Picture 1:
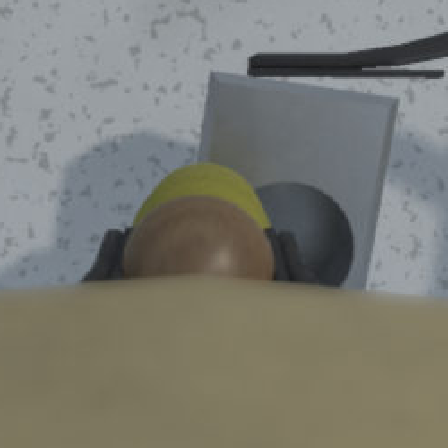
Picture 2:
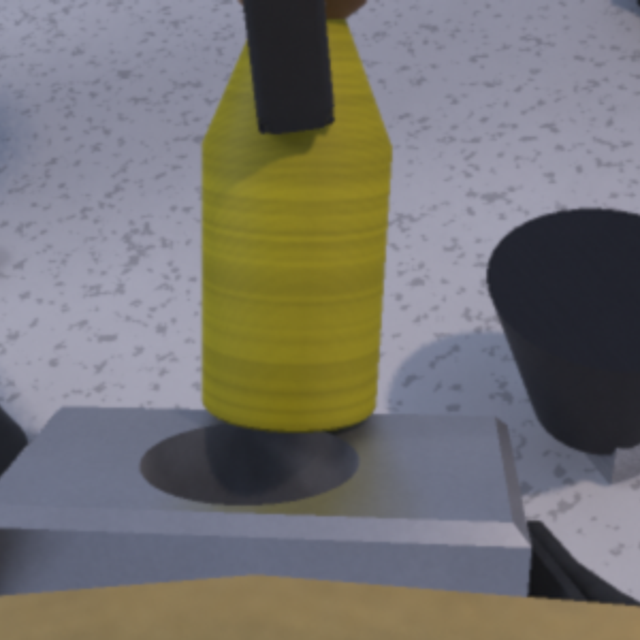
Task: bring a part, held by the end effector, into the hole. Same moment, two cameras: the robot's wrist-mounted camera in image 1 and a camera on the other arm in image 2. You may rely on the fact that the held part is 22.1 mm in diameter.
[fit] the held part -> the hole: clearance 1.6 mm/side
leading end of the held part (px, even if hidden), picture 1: (203, 222)
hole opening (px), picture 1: (286, 248)
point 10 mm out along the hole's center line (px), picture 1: (291, 259)
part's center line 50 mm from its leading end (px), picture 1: (198, 266)
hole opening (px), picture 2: (249, 460)
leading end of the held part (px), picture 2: (288, 404)
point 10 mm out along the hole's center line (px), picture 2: (247, 377)
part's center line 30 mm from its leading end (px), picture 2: (296, 159)
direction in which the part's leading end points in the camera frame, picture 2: [-0.02, 0.91, 0.40]
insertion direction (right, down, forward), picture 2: [0.02, 0.91, 0.42]
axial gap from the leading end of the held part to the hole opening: 1 mm
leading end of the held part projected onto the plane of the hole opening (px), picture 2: (288, 413)
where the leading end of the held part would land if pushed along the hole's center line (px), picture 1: (203, 221)
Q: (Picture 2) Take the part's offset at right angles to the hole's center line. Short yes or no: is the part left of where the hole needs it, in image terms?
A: No
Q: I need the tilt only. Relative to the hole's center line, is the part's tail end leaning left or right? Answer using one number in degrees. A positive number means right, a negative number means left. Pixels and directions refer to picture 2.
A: 2
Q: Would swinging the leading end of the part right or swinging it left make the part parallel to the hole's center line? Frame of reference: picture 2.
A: right
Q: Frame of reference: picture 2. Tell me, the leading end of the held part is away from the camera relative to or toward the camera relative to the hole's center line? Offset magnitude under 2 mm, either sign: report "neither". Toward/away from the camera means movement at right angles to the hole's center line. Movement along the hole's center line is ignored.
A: away
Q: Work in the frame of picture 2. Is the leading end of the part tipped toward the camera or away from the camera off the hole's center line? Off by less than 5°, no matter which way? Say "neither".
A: neither
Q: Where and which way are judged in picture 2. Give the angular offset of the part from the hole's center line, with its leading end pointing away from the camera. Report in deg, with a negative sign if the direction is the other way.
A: -1
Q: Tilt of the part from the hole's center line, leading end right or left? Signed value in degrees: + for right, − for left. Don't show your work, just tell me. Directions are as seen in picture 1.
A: 1
